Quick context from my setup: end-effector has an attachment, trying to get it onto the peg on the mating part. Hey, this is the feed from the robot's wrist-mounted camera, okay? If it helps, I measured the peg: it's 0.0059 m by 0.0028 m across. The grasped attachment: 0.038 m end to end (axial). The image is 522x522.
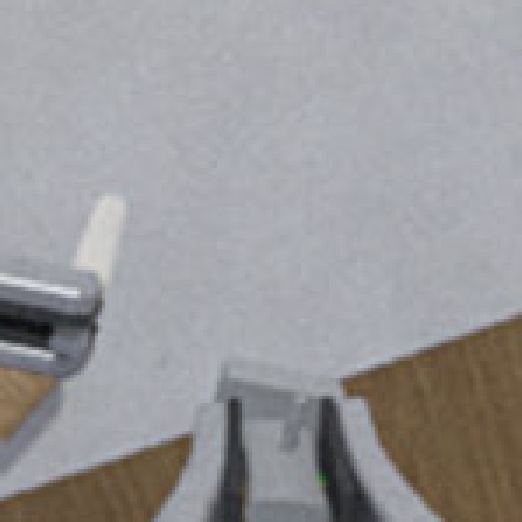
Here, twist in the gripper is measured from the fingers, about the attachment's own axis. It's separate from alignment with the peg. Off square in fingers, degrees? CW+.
+16°
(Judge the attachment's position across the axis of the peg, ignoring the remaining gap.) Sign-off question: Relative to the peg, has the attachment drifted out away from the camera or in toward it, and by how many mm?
Out away from the camera, 5.0 mm
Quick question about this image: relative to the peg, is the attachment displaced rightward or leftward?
It's displaced rightward.
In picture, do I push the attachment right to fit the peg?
No
